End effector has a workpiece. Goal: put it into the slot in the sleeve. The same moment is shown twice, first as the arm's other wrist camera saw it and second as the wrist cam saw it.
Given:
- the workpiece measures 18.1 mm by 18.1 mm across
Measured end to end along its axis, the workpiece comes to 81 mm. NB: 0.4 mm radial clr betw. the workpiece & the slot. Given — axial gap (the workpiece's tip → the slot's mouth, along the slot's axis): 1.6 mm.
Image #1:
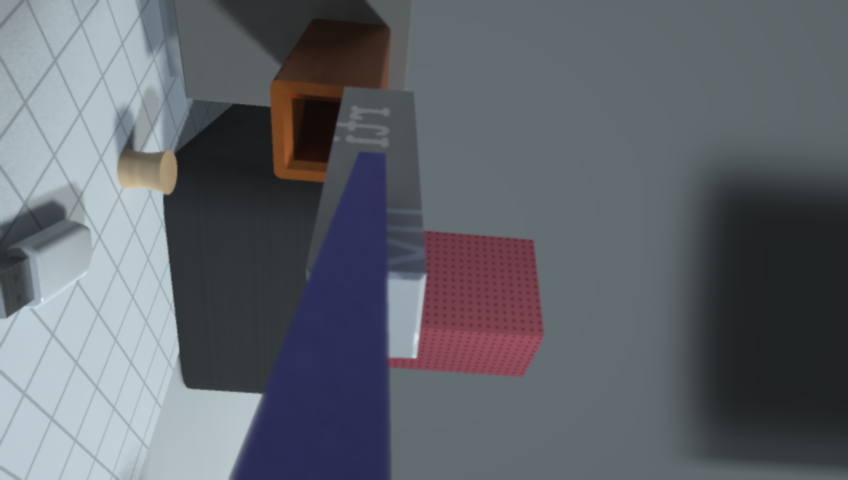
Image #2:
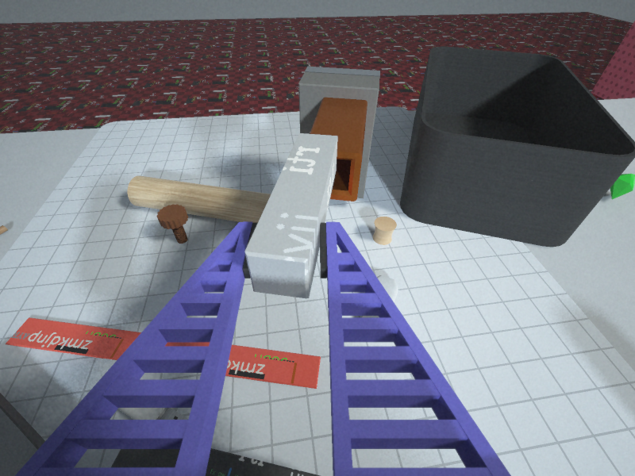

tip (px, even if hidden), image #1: x=378, y=120
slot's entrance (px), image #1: x=325, y=135
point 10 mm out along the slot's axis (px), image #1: x=319, y=151
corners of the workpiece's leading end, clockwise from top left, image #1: x=348, y=88, x=410, y=93, x=405, y=150, x=347, y=146
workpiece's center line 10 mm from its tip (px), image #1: x=376, y=135
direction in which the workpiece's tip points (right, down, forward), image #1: [-0.03, -0.57, 0.82]
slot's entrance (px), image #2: x=331, y=176
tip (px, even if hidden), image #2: x=318, y=151
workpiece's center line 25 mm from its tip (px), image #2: x=309, y=178
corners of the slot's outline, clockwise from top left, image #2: x=313, y=158, x=350, y=162, x=347, y=193, x=313, y=189
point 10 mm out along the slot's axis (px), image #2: x=328, y=187
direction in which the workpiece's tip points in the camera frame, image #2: [0.15, -0.67, 0.73]
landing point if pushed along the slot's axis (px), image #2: x=318, y=150
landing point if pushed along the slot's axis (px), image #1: x=378, y=118

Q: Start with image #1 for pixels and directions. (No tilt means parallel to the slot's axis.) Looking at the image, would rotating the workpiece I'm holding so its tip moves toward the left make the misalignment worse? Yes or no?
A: Yes

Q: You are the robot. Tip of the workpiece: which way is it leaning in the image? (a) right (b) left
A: b

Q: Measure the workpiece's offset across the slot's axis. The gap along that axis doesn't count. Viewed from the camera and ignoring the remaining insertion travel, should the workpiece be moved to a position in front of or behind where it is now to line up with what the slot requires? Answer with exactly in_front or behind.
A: behind

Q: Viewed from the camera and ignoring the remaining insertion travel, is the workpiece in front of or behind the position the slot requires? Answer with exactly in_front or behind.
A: in_front

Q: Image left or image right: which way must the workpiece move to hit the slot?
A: Image left

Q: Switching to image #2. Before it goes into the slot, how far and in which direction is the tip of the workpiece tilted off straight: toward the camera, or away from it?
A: 2° away from the camera

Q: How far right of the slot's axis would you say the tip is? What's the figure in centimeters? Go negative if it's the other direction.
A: -0.93
